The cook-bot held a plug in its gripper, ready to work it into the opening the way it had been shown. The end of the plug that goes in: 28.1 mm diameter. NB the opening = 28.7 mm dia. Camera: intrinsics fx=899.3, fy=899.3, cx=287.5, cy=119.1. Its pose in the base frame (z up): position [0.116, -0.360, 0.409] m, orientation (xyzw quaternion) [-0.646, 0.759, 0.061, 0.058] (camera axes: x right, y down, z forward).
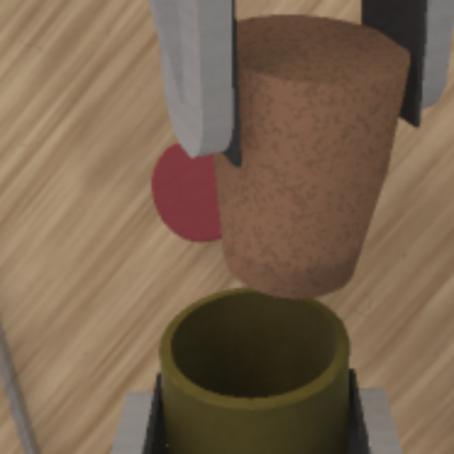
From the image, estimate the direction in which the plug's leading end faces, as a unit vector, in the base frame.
[-0.87, 0.30, -0.38]
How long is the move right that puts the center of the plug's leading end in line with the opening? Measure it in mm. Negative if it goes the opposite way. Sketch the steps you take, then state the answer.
Leading end at [289, 258], opening at [254, 340]
Gap along the axis ≈ 13.5 mm
Pushed straight in, it lands at [290, 323]
Its miss has a component of 36.3 px right
Scale that way ≈ 5.75 px/mm
Offset = 36.3 / 5.75 = 6.3 mm
Answer: -6.3
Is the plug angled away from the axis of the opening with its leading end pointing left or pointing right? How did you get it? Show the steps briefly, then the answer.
Leading end at [289, 258]
30 mm back along its center line: [307, 97]
If it were straight, that would be at [287, 96]
The difference has a component of 19.3 px right
At about 6.4 px/mm, that's 19.3 / 6.4 = 3.0 mm
Its tail end leans asin(3.0 / 30) = 6° that way, so its leading end points left
Answer: Left
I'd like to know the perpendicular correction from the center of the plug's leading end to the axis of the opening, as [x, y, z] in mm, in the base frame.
[-1.0, 5.6, 5.2]
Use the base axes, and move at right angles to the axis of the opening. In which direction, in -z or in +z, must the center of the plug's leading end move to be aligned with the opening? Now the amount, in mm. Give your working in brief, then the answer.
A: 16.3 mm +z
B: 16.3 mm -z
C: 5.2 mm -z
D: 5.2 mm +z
Move right ≈ -6.3 mm, along [-0.14, -0.97, -0.19]
Move away from the camera ≈ -4.4 mm, along [0.42, 0.12, -0.90]
z: -6.3 × -0.19 + -4.4 × -0.9 = 5.2 mm
Answer: D
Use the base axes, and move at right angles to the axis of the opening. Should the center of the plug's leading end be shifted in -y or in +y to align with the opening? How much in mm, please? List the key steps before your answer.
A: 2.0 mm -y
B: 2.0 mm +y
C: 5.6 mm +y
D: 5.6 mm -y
Move right ≈ -6.3 mm, along [-0.14, -0.97, -0.19]
Move away from the camera ≈ -4.4 mm, along [0.42, 0.12, -0.90]
y: -6.3 × -0.97 + -4.4 × 0.12 = 5.6 mm
Answer: C
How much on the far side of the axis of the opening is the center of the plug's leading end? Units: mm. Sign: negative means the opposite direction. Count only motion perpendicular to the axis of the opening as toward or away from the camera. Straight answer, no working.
4.4
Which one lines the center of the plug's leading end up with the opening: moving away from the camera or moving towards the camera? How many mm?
Towards, 4.4 mm
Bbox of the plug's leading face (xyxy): [224, 223, 355, 298]
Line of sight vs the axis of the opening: 52°
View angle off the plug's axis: 56°
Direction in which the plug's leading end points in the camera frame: [-0.09, 0.90, 0.42]
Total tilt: 6°
